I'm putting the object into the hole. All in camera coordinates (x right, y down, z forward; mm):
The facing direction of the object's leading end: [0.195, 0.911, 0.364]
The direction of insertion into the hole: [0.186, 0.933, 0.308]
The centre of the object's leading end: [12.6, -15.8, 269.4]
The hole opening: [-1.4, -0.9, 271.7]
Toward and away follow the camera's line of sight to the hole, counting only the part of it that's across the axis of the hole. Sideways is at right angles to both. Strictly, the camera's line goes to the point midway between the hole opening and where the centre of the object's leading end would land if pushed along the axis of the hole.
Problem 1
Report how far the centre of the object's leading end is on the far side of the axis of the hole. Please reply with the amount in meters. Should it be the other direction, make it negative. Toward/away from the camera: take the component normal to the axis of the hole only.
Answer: 0.0020

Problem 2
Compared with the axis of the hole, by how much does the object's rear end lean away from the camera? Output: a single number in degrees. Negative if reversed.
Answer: -3

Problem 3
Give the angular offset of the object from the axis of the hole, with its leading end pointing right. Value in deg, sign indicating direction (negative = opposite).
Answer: 1

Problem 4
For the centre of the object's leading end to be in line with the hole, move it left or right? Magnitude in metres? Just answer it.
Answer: 0.0166 m left
